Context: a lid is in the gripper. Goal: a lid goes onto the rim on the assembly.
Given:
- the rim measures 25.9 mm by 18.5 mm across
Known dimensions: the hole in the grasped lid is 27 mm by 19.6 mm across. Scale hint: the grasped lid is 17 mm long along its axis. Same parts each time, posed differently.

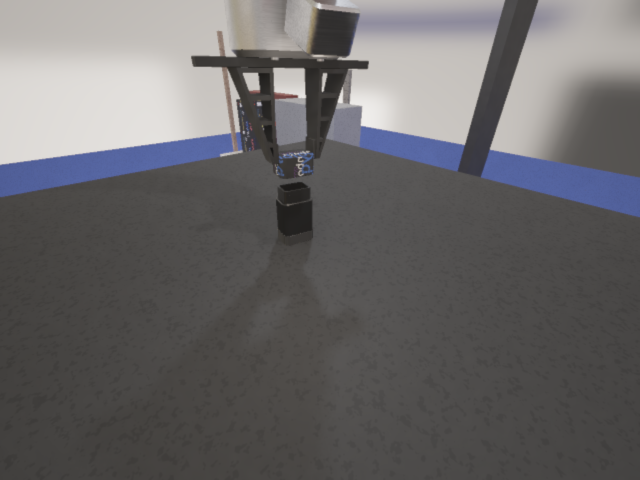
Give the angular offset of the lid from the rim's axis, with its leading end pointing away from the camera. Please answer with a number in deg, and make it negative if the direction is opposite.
0
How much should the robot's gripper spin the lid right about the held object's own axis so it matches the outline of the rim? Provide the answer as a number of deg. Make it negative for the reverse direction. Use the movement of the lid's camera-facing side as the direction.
0
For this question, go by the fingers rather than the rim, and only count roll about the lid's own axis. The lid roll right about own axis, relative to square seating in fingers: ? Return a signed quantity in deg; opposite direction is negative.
0
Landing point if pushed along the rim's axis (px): (293, 186)

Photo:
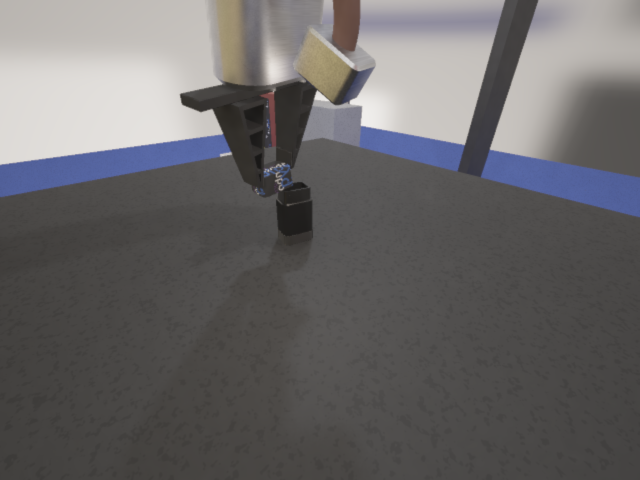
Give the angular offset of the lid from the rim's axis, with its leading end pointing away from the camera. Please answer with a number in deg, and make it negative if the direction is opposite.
5
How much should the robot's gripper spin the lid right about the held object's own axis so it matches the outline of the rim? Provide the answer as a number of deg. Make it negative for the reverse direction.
-10
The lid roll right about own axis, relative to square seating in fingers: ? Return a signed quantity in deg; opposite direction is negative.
-20
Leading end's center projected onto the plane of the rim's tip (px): (273, 190)

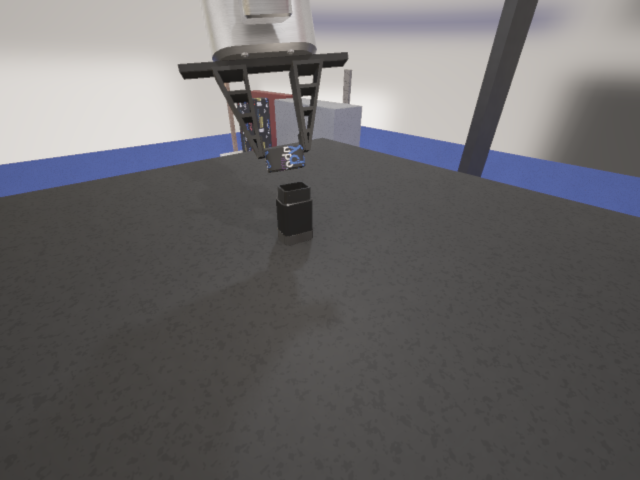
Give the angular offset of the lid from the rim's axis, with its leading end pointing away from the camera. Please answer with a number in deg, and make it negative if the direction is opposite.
-21
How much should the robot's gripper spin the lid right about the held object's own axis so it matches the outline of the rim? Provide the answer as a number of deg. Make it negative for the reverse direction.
14
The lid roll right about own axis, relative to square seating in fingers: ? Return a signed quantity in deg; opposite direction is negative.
0
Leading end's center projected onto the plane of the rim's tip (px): (287, 188)
